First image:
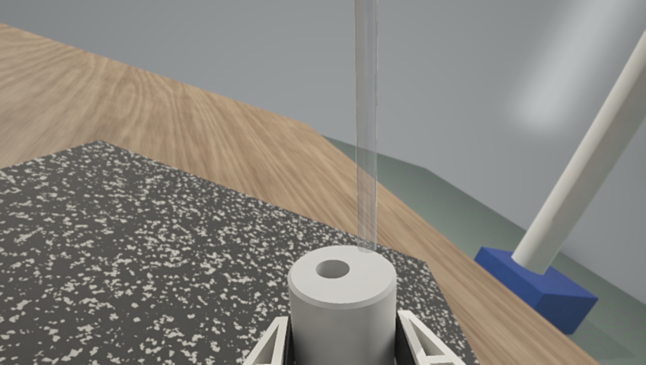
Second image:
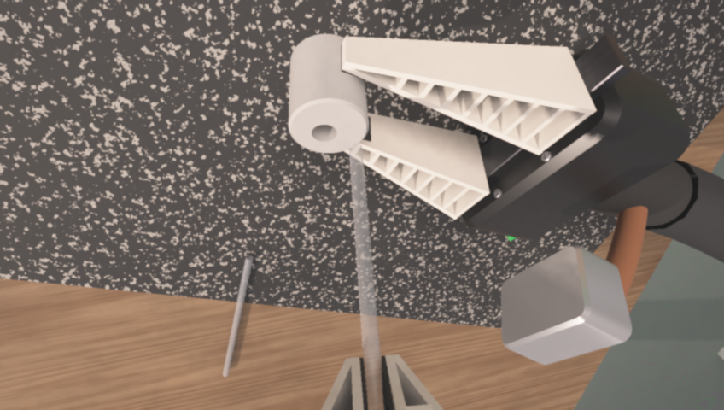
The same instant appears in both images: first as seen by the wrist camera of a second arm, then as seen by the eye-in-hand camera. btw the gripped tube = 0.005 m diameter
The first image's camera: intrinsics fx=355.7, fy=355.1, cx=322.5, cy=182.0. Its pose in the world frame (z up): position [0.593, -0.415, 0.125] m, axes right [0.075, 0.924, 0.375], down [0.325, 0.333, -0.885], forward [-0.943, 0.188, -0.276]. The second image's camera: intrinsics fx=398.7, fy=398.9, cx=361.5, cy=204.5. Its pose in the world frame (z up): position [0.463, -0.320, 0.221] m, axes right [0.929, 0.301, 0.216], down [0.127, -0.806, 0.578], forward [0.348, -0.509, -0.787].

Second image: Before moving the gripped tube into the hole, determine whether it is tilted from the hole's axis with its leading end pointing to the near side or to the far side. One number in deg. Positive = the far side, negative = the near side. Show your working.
If it were straight, the gripped tube would be seen about 51° from end-on
It's seen about 51° from end-on
Its tail end leans 51 - 51 = 0°
=> 0
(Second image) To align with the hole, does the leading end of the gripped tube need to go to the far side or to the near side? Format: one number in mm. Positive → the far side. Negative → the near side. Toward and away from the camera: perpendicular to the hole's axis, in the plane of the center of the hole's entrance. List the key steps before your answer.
The second image: leading end at (355, 147), hole at (324, 133)
The first image: leading end at (366, 248), hole at (332, 268)
Let g be the gap along the axis, d the offset away from the second image's camera, and s the offset to the right in the second image
s ≈ 11.9 mm
In the second image it looks 5.4 mm out along the axis: 0.76 g + 0.65 d - 0.03 s = 5.4
In the first image it looks 5.0 mm out along the axis: 0.84 g - 0.23 d - 0.49 s = 5.0
Solving: g = 11.6 mm, d = -4.7 mm
=> 4.7
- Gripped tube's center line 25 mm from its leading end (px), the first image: (366, 157)
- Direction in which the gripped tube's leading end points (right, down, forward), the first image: [0.04, 0.94, 0.33]
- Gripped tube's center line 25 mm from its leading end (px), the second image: (359, 203)
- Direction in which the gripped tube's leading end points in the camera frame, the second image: [-0.07, -0.86, 0.50]
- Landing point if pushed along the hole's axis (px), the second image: (353, 124)
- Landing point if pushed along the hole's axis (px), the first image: (366, 285)
